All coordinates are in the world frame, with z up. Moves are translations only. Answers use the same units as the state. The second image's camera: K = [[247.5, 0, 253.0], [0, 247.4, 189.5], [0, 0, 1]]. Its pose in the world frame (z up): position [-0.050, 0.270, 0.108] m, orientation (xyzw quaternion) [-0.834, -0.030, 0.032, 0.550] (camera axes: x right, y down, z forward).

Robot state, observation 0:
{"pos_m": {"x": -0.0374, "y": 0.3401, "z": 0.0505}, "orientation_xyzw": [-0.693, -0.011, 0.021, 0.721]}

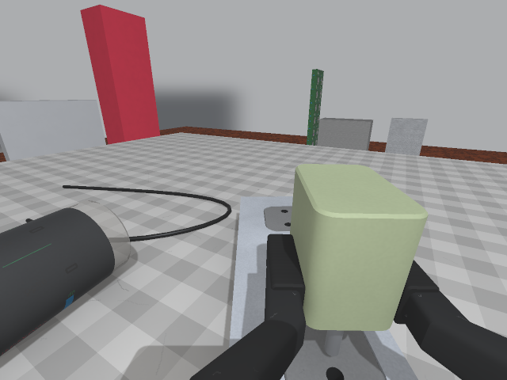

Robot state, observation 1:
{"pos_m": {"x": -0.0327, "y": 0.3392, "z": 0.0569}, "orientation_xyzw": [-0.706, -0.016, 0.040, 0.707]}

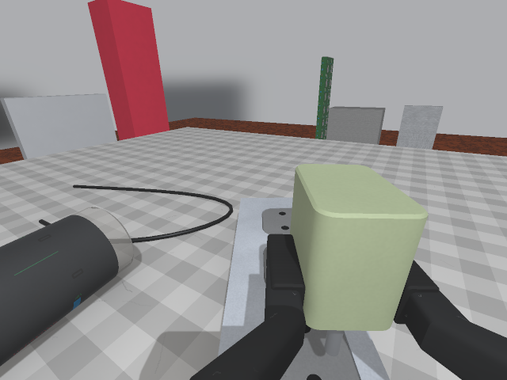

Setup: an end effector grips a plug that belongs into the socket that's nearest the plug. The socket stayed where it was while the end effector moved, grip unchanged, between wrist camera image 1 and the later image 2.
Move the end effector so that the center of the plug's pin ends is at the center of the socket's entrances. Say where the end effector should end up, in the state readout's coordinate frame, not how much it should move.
{"x": -0.0377, "y": 0.3347, "z": 0.0480}
